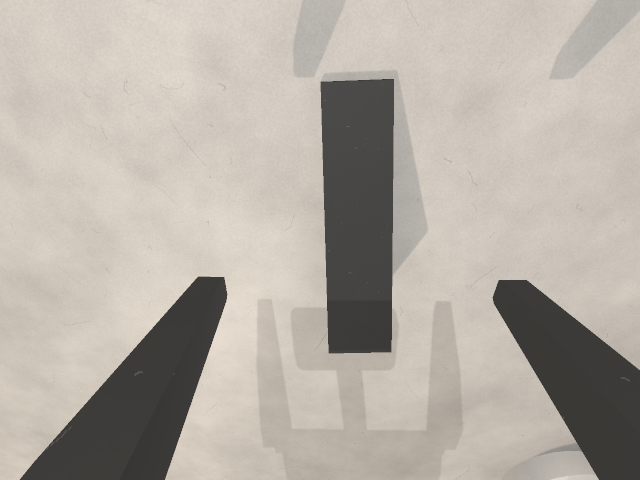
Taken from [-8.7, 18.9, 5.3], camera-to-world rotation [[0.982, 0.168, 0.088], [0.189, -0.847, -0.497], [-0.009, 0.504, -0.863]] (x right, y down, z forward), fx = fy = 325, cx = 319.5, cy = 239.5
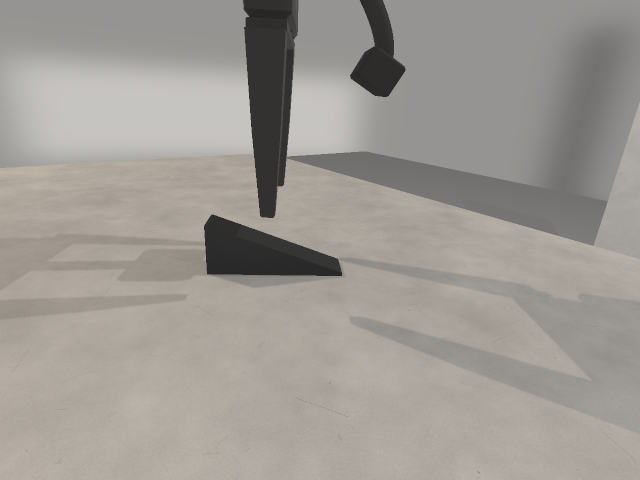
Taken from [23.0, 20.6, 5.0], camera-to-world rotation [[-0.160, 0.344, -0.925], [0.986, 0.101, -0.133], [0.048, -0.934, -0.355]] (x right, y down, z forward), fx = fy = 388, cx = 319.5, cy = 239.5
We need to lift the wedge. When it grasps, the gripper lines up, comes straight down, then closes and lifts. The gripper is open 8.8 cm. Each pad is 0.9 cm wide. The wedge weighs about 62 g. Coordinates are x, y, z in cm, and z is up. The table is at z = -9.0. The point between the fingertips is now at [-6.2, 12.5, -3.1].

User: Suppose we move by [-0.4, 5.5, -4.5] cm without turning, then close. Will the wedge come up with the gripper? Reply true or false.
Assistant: false

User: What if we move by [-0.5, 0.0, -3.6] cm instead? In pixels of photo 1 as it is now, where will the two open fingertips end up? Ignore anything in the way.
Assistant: [235, 230] and [444, 232]
